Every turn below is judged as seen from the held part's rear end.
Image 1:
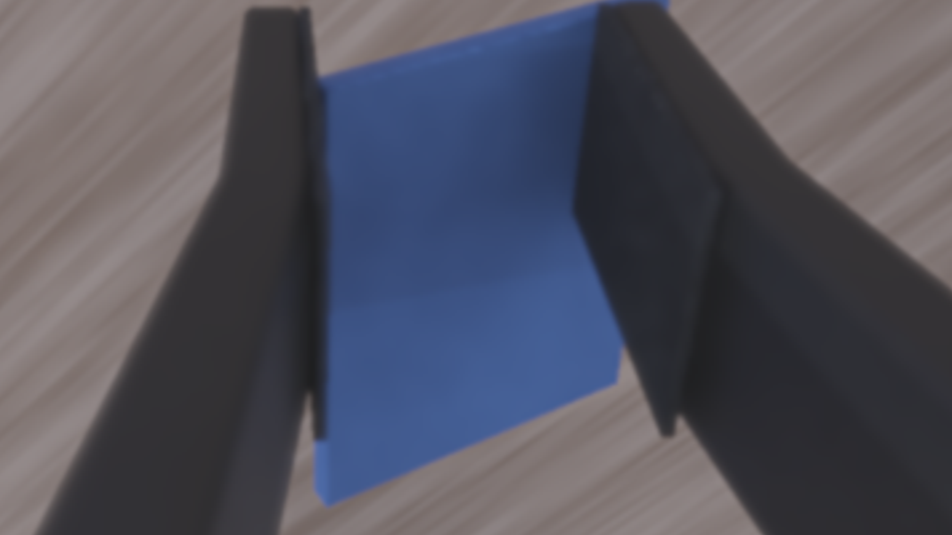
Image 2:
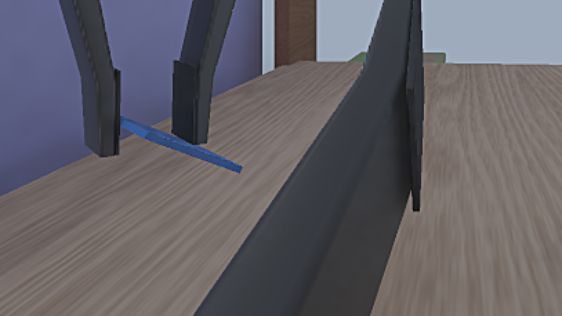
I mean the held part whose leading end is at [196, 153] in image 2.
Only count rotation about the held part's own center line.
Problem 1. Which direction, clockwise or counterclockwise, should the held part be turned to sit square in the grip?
clockwise
